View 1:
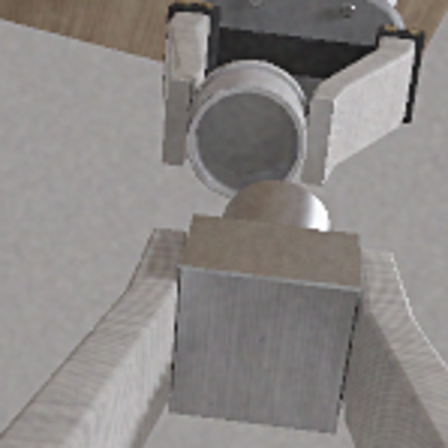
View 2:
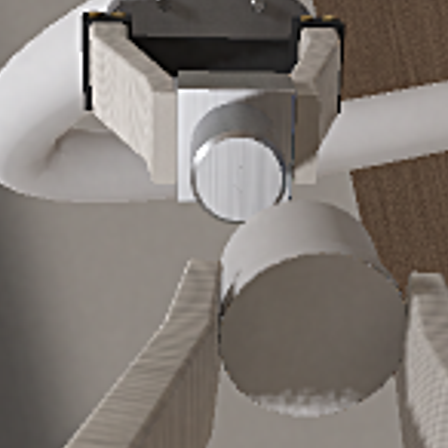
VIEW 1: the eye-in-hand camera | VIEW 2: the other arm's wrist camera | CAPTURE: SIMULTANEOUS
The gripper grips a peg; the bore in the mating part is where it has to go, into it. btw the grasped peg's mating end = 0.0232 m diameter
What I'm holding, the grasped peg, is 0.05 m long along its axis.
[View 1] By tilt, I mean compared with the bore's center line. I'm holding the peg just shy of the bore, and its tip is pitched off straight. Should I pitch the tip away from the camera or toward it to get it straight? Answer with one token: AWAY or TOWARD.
AWAY

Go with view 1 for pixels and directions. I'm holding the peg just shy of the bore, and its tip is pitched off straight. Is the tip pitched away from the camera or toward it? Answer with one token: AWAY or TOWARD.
TOWARD

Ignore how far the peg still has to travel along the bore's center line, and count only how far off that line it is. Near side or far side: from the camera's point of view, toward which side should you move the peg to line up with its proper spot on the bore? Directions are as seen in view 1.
Near side

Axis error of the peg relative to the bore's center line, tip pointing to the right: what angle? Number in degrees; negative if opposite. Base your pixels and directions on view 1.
3

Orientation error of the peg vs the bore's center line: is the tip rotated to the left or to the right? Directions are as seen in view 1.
right

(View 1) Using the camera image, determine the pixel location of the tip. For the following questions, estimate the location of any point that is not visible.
(275, 227)

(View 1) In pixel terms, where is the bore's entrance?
(246, 144)

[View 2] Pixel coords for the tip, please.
(239, 179)

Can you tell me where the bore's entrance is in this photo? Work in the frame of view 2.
(298, 271)

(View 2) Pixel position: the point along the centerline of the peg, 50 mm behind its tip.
(232, 126)

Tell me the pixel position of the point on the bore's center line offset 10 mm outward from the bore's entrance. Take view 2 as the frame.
(292, 248)

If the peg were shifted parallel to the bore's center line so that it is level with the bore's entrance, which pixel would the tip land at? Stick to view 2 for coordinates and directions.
(257, 287)

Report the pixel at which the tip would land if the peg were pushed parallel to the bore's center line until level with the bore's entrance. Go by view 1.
(275, 160)

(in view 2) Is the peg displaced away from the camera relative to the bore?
Yes

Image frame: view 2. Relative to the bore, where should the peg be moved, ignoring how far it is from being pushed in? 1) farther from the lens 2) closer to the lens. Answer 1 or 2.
2
